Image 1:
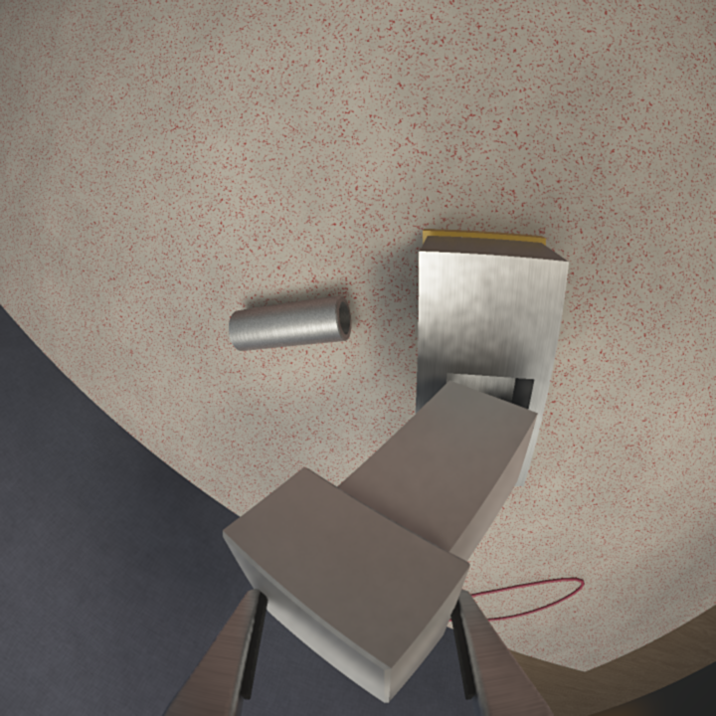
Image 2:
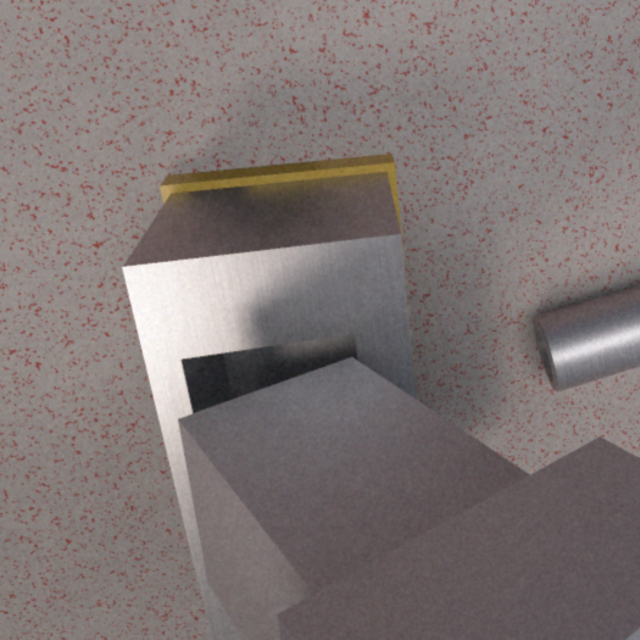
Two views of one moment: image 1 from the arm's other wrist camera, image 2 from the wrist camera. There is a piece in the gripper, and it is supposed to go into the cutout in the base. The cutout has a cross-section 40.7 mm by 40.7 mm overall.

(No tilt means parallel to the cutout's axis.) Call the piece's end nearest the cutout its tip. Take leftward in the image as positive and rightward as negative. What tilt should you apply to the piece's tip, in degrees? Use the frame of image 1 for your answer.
27.3°
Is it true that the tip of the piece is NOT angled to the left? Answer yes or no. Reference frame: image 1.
yes
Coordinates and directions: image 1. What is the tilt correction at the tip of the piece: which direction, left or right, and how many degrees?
Left, 27.3°
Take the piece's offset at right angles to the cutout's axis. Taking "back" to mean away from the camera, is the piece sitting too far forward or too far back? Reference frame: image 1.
too far forward
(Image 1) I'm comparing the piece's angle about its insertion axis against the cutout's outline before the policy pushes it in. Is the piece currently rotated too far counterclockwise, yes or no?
No.
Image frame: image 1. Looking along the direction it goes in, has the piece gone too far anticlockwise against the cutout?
No
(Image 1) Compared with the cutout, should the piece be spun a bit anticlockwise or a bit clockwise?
anticlockwise
